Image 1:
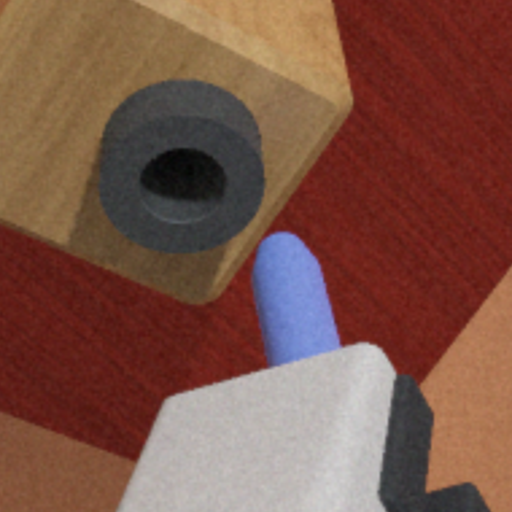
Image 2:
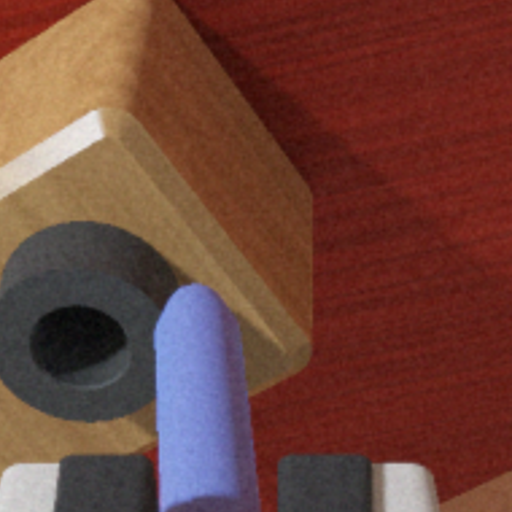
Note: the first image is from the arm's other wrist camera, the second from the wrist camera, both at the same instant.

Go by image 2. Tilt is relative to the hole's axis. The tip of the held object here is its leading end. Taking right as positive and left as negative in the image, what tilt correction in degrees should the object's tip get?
5°

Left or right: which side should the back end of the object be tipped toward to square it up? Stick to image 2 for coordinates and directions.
Left

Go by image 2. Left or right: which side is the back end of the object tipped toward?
Right

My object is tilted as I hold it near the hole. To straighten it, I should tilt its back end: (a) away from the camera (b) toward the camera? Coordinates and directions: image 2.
a

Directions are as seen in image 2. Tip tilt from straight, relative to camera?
3° away from the camera.

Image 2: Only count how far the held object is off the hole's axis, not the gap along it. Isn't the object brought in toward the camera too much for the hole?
Yes

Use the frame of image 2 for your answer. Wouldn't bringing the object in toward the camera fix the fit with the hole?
No

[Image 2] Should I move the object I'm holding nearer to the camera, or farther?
I should move it farther.

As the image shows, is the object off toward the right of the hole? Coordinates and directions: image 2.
Yes
